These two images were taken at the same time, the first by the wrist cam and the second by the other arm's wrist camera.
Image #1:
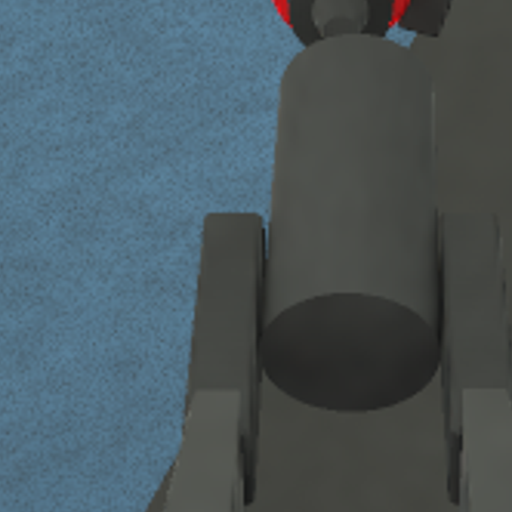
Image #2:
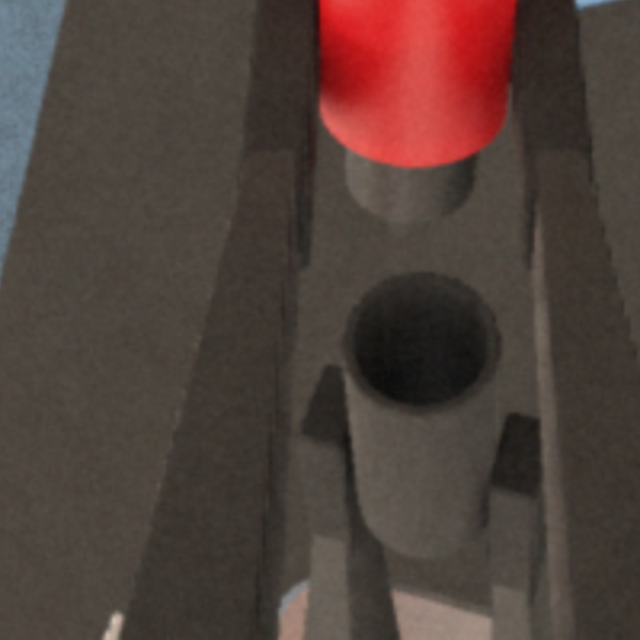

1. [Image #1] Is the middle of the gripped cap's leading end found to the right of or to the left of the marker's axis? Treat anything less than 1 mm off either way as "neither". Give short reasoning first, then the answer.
Leading end at [356, 92], marker at [340, 32]
Gap along the axis ≈ 17.1 mm
Pushed straight on, it lands at [356, 32]
Its miss has a component of 16.0 px to the right
Scale that way ≈ 8.08 px/mm
Offset = 16.0 / 8.08 = 2.0 mm
=> right
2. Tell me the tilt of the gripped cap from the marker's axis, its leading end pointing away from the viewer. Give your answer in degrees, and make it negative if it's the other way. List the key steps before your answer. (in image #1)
If it were straight, the gripped cap would be seen about 26° from end-on
It's seen about 41° from end-on
Its rear end leans 41 - 26 = 15° away from the viewer, so its leading end points toward the viewer
=> -15
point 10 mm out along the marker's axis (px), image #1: [339, 66]
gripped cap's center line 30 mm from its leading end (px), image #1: [351, 287]
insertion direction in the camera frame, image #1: [-0.01, -0.43, 0.90]
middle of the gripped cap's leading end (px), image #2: [421, 341]
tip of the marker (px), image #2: [408, 223]
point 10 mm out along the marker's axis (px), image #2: [406, 291]
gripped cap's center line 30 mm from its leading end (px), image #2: [426, 458]
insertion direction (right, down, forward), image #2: [0.03, -0.85, -0.53]
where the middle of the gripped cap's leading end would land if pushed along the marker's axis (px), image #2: [426, 227]
